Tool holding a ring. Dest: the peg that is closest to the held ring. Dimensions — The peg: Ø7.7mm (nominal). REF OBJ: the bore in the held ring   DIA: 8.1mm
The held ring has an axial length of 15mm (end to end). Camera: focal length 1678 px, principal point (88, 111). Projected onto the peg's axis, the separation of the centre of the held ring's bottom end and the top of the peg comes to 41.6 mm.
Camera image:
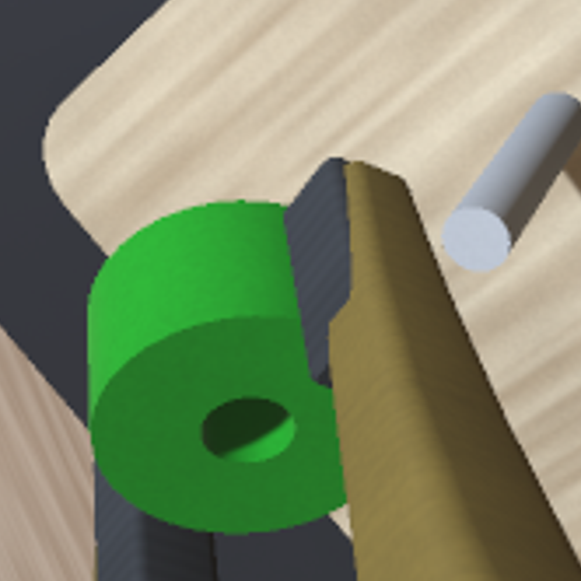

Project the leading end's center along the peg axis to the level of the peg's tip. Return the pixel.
(372, 160)
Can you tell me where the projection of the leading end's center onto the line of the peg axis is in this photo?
(357, 410)
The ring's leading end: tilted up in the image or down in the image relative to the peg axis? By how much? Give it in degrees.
17 degrees up
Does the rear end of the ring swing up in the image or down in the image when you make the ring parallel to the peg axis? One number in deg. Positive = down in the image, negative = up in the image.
-17
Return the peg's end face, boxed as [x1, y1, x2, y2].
[441, 207, 510, 271]
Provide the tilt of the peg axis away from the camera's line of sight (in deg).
27
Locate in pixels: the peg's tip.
(475, 239)
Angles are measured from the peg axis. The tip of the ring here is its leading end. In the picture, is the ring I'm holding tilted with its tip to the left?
Yes
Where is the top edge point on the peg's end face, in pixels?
(478, 208)
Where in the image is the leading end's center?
(232, 310)
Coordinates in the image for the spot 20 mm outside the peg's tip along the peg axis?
(425, 312)
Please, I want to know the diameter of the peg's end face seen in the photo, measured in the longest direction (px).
71
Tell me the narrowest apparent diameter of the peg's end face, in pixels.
61
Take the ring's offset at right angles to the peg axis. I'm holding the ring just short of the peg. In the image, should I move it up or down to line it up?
down
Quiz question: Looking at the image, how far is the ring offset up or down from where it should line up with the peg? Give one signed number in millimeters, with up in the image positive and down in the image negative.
+7 mm
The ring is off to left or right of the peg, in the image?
Left
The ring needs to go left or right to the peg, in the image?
Right
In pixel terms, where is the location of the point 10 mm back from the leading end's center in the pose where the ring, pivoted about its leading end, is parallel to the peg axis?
(189, 356)
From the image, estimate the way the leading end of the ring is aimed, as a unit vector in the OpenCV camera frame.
[-0.02, -0.60, 0.80]
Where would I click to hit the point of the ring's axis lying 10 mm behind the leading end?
(242, 389)
